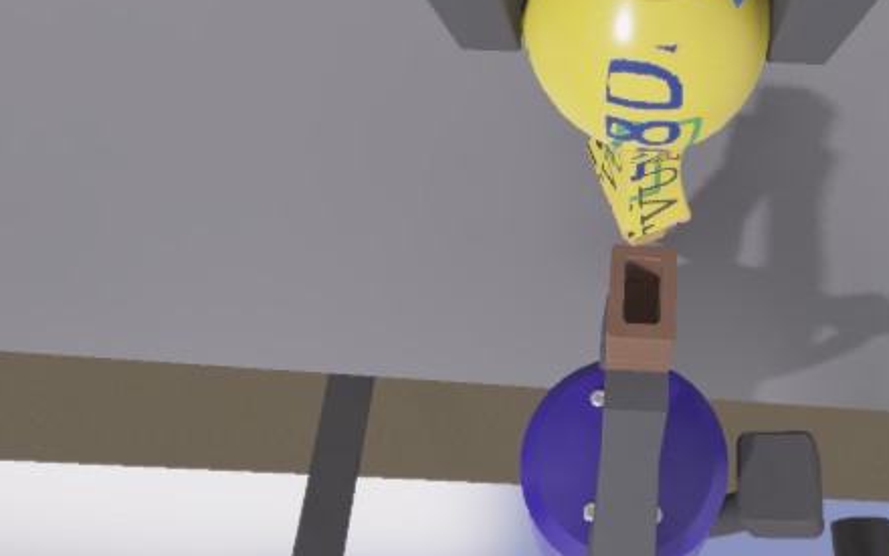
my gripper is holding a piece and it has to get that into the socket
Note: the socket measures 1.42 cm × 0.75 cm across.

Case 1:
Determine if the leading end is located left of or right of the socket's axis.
Left

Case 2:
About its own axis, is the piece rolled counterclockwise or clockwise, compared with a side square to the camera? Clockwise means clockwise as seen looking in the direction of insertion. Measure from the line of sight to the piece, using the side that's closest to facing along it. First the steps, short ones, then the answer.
Across its leading end, its midline runs from (618, 217) to (653, 206)
Square to the camera, that would run from (617, 211) to (654, 212)
So it's rolled about 23° counterclockwise
=> Counterclockwise

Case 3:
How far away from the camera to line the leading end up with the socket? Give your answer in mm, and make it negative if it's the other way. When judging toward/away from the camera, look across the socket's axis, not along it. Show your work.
Leading end at (636, 212), socket at (642, 290)
Gap along the axis ≈ 22.6 mm
Pushed straight in, it lands at (632, 266)
Its miss has a component of 23.1 px away from the camera
Scale that way ≈ 4.46 px/mm
Offset = 23.1 / 4.46 = 5.2 mm
=> -5.2

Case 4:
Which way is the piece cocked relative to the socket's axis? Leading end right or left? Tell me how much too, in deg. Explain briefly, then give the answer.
Leading end at (636, 212)
50 mm back along its center line: (643, 37)
If it were straight, that would be at (649, 37)
The difference has a component of 6.3 px left
At about 6.98 px/mm, that's 6.3 / 6.98 = 0.9 mm
Its back end leans asin(0.9 / 50) = 1° that way, so its leading end points right
=> 1 degree right

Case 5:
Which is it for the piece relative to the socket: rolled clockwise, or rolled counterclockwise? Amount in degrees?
23 degrees counterclockwise

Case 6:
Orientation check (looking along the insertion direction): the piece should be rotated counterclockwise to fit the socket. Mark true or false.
False

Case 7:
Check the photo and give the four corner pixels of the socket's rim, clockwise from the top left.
(625, 257), (661, 259), (660, 324), (622, 322)

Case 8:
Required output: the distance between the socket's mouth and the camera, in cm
18.7 cm
